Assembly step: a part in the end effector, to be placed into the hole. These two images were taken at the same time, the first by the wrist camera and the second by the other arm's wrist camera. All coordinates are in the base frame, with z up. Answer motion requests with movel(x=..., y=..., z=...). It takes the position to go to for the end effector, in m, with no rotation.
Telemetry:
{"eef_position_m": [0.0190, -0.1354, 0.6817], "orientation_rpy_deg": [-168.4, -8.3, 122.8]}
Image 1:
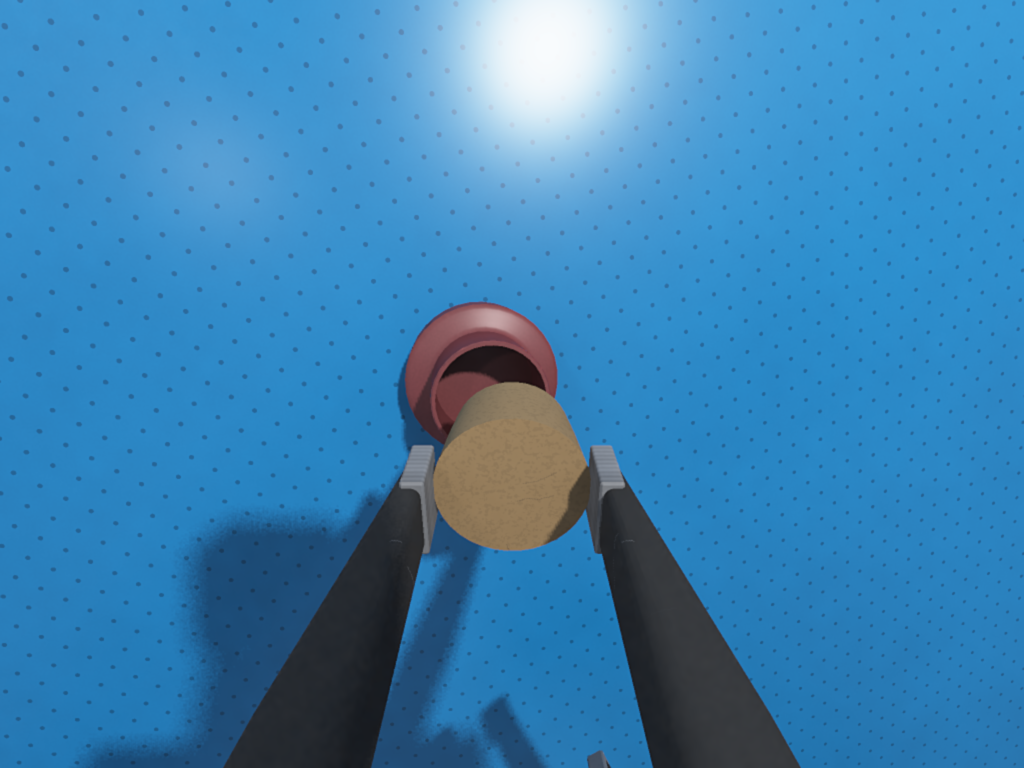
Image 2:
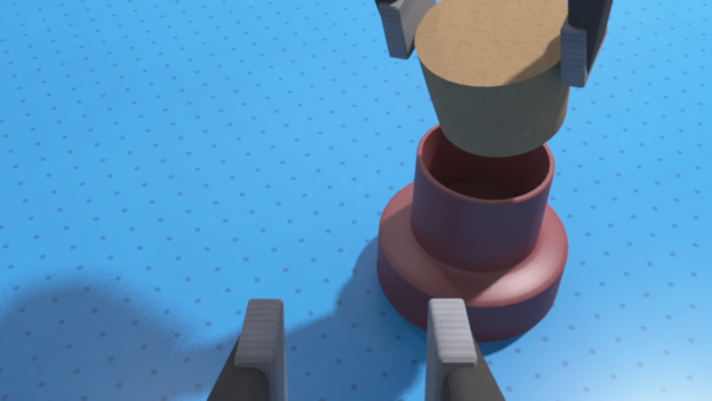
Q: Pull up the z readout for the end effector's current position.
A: 0.6817 m
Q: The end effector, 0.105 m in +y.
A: movel(x=0.0190, y=-0.0304, z=0.6817)
